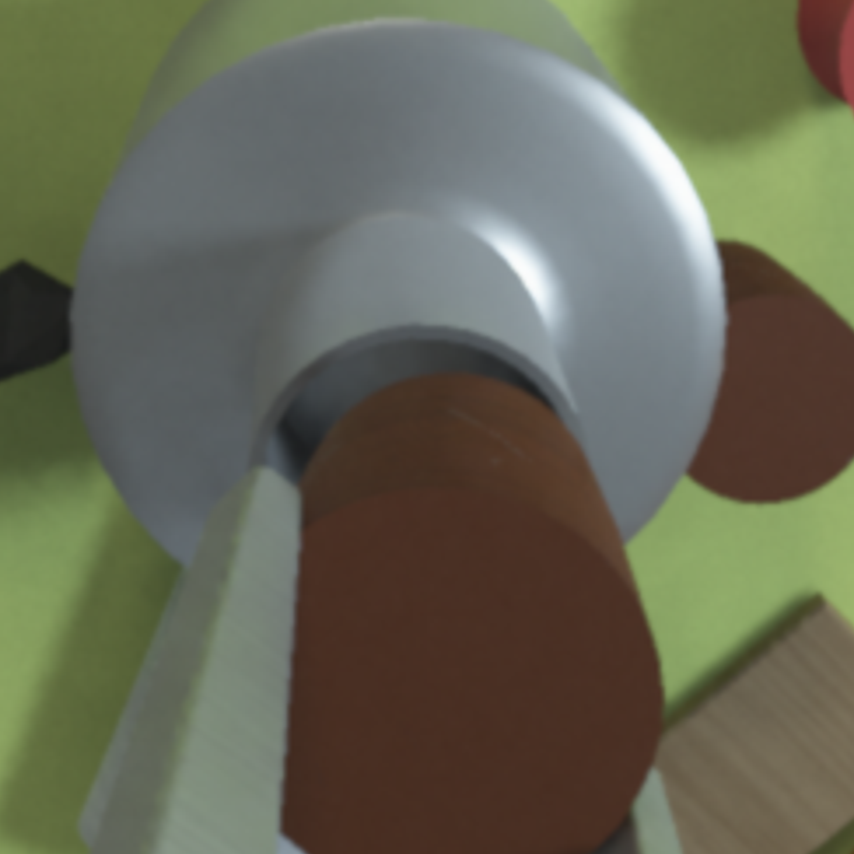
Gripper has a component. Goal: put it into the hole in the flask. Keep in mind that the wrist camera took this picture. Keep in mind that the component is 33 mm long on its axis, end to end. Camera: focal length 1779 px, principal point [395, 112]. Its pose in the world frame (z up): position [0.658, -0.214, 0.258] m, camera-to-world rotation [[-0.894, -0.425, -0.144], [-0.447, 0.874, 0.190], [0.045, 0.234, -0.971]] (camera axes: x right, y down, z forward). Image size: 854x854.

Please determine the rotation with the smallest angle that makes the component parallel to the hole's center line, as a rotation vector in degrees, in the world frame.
[-1, -7, 0]
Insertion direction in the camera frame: [-0.04, -0.23, 0.97]
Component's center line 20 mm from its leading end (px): [445, 618]
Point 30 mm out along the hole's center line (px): [442, 659]
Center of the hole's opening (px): [419, 487]
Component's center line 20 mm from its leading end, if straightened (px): [470, 635]
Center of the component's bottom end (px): [450, 515]

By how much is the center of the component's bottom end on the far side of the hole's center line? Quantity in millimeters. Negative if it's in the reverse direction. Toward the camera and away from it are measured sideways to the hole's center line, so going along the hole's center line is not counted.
-1.8
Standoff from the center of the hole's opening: 10.1 mm
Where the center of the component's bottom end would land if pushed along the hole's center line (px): [442, 466]
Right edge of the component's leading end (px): [599, 498]

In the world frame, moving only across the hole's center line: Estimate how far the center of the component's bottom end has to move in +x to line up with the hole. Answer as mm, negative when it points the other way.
+1.0

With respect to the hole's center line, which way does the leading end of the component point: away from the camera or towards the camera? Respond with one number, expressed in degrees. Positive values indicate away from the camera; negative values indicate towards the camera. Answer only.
+5

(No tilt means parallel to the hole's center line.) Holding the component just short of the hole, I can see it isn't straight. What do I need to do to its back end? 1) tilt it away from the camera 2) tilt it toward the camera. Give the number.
1
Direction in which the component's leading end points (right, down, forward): [0.05, -0.17, 0.98]

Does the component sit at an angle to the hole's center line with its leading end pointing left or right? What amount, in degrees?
Right, 5 deg

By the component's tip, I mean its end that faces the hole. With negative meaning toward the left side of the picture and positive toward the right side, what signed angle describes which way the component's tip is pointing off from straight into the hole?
+5°
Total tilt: 7 deg
